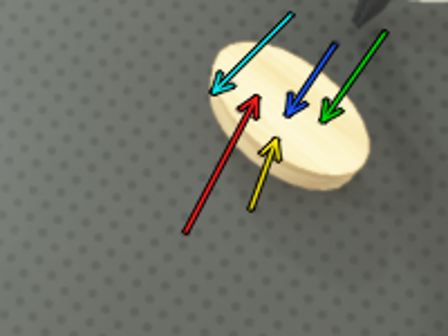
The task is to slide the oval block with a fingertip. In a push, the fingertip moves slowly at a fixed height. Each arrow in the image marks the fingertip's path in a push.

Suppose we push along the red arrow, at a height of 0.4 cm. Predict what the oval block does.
It slides, and turns clockwise by about 40° (seen from above).

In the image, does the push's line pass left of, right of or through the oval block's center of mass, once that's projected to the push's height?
Left of it

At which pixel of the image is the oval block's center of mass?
[285, 117]

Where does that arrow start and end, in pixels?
From [185, 232] to [256, 97]
